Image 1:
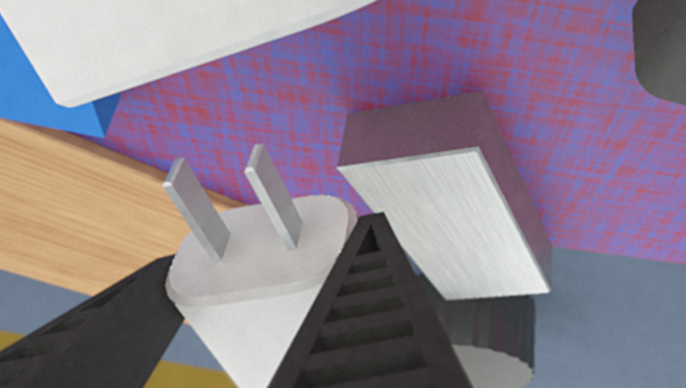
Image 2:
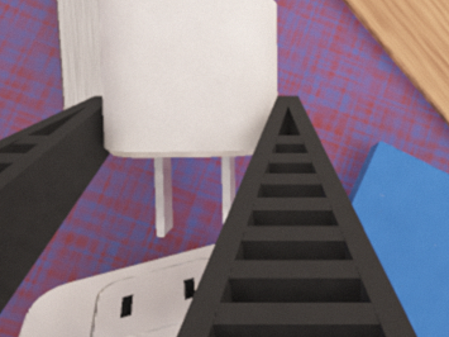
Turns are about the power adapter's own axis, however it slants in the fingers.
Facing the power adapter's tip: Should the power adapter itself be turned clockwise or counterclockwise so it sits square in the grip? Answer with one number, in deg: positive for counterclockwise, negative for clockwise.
4
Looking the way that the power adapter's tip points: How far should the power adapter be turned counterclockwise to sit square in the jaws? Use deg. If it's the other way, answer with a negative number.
-4
